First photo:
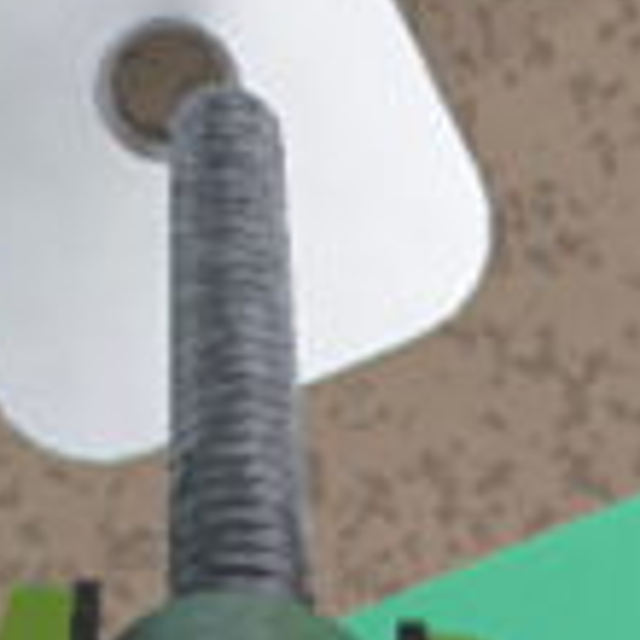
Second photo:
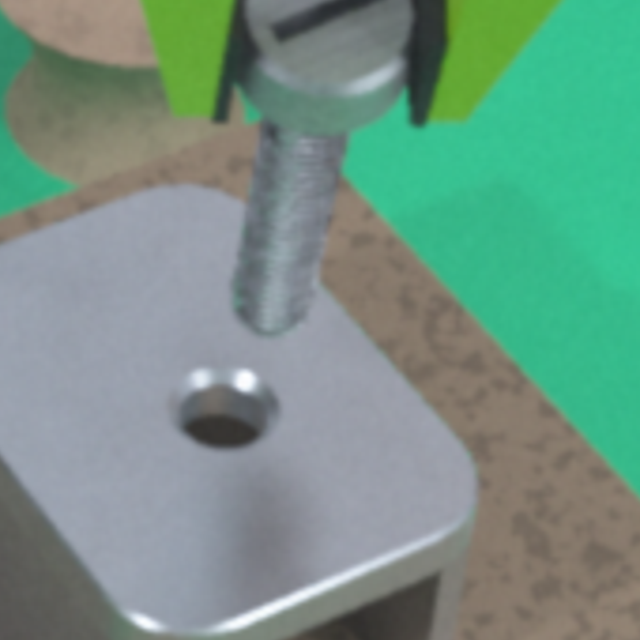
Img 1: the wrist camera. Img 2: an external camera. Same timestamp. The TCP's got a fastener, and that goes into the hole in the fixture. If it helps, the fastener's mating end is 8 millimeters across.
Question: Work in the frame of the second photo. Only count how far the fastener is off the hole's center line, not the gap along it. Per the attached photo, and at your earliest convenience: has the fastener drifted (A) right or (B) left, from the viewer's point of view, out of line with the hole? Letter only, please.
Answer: A
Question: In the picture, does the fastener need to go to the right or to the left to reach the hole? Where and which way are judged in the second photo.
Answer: It needs to go to the left.
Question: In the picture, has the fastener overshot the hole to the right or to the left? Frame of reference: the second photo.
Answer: It has overshot to the right.
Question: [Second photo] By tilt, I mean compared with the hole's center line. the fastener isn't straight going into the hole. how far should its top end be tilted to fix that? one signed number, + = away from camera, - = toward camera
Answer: +19°
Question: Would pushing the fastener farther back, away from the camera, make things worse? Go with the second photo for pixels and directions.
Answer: Yes
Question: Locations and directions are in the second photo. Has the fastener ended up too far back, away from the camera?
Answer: Yes
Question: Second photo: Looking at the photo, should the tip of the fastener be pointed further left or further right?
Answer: It should be pointed further right.
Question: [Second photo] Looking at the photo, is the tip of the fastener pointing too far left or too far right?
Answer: It's pointing too far left.
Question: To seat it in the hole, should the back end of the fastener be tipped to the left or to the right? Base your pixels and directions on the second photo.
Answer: left
